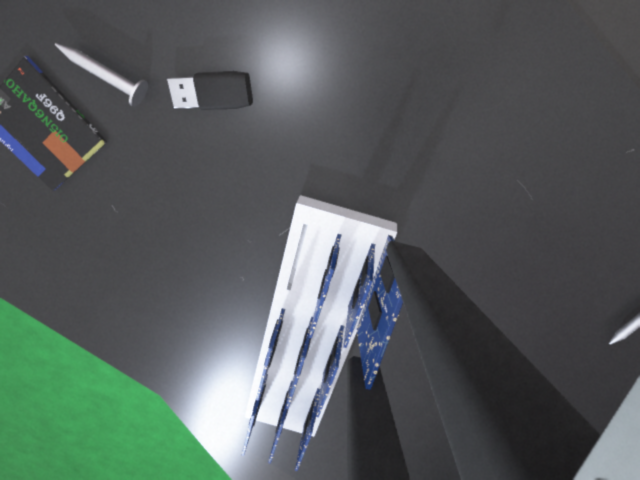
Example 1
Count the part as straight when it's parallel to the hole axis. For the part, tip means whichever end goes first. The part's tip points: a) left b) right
a

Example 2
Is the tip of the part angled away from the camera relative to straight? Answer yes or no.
yes

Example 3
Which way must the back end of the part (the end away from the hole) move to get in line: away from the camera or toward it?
Away from the camera

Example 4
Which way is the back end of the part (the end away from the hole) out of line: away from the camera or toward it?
Toward it

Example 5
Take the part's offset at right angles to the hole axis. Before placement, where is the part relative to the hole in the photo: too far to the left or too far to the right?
It's too far to the right.

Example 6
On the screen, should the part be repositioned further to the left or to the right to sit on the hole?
It should be repositioned further to the left.

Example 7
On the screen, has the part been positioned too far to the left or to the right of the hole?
It has been positioned too far to the right.

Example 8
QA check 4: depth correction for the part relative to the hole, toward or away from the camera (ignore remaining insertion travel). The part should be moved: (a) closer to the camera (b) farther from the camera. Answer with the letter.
b

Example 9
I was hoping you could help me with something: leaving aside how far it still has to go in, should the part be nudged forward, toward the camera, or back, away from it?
back
